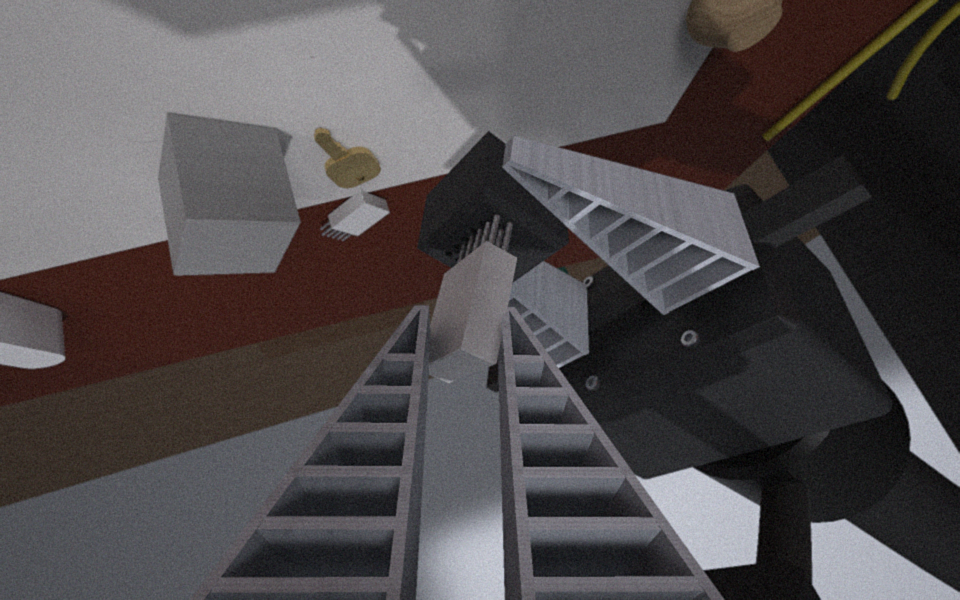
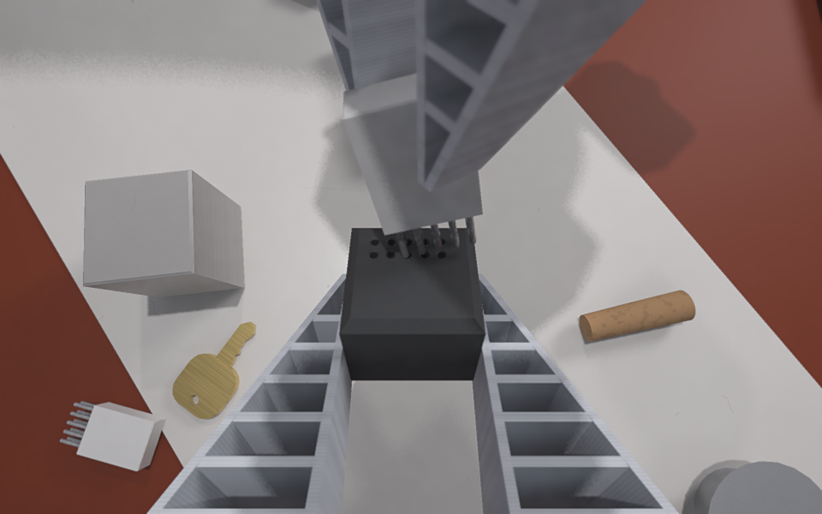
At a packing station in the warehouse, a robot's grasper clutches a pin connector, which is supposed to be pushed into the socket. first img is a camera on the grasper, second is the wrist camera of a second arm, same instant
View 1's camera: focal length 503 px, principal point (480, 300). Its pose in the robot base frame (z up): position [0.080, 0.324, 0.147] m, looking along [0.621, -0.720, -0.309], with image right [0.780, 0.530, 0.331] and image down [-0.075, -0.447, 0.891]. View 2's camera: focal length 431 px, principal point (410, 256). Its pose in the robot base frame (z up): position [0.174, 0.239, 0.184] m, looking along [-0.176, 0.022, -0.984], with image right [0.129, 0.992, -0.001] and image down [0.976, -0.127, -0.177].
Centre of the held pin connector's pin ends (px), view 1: (486, 234)
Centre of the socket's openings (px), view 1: (470, 243)
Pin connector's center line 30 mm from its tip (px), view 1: (459, 349)
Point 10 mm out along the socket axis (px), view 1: (468, 273)
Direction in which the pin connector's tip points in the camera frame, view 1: [0.20, -0.85, 0.49]
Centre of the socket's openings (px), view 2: (407, 248)
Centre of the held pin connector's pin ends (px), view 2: (438, 242)
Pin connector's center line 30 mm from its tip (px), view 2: (408, 113)
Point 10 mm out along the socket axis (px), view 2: (407, 214)
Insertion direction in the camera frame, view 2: [0.00, 0.64, 0.77]
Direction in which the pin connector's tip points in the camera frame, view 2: [0.20, 0.64, 0.74]
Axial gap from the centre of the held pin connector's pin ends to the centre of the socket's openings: 2 mm
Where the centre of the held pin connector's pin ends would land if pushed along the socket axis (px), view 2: (437, 247)
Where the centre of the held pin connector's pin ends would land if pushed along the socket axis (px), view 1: (487, 228)
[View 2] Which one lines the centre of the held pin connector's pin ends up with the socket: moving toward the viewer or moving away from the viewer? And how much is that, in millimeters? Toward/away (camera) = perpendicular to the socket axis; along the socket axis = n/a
0 mm
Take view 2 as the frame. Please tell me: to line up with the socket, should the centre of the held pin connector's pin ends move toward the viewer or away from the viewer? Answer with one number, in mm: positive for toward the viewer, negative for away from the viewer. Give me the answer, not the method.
0
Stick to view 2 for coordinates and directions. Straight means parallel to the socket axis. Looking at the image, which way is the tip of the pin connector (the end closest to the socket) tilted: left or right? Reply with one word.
right
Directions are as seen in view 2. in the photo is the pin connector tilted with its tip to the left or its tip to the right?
right
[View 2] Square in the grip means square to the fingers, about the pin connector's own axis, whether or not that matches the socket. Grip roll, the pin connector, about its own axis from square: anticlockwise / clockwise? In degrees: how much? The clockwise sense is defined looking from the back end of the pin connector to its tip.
Clockwise, 30°
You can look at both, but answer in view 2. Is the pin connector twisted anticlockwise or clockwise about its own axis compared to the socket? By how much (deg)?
Anticlockwise, 5°
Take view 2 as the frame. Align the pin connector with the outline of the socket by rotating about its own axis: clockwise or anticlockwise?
Clockwise
